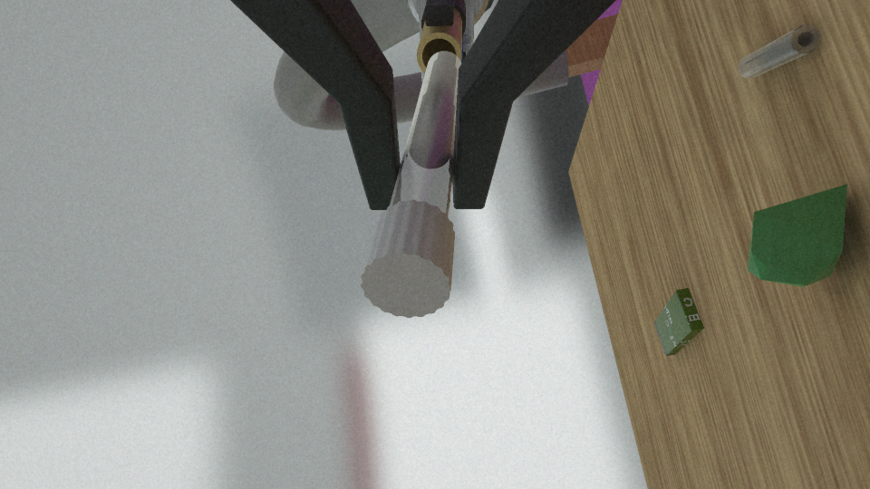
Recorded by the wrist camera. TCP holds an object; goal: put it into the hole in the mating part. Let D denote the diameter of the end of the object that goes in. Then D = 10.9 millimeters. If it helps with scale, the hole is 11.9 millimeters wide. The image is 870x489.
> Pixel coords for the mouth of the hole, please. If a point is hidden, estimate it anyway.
[439, 56]

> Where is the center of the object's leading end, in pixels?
[444, 68]

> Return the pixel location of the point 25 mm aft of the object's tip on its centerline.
[439, 100]

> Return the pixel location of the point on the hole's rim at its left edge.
[422, 54]

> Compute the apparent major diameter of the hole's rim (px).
35

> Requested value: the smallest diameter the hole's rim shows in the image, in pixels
34

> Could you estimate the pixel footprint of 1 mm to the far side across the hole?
3.0

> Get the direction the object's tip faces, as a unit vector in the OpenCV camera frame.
[0.08, -0.64, 0.77]

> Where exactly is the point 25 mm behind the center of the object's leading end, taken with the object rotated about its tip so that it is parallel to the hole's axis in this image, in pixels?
[441, 99]

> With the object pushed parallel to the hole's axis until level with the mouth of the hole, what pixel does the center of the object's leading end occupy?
[446, 47]

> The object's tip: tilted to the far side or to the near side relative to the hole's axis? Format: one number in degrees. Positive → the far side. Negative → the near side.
-1

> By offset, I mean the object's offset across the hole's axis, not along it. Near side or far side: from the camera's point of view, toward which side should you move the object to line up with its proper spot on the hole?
Far side

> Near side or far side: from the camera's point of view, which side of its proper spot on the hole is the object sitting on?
Near side

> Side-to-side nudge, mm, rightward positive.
-2.3 mm

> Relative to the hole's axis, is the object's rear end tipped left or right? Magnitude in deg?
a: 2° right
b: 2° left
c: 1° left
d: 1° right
b

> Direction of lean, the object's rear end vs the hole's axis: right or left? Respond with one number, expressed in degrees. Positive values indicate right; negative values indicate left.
-2
